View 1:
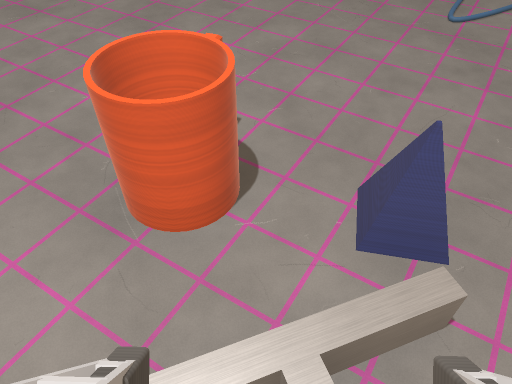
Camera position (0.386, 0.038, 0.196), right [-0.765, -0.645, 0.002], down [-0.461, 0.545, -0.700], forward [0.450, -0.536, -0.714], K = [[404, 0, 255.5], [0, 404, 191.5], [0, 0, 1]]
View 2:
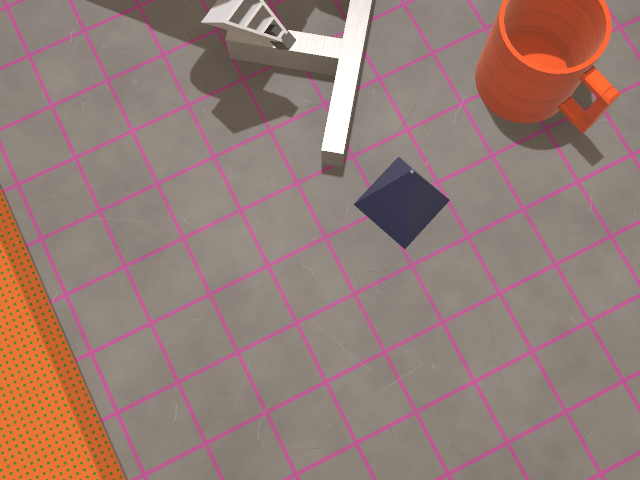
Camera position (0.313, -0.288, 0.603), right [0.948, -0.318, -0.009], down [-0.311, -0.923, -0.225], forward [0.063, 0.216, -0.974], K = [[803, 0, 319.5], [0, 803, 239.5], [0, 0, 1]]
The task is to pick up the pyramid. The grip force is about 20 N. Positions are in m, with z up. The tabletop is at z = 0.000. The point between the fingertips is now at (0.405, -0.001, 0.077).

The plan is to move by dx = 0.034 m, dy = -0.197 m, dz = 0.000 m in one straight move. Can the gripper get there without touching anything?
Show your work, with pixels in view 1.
Path of the gripper's tip: (289, 379) to (445, 72)
Height above the table: 0.077 m to 0.077 m
Nothing is in the way.
Answer: Yes.
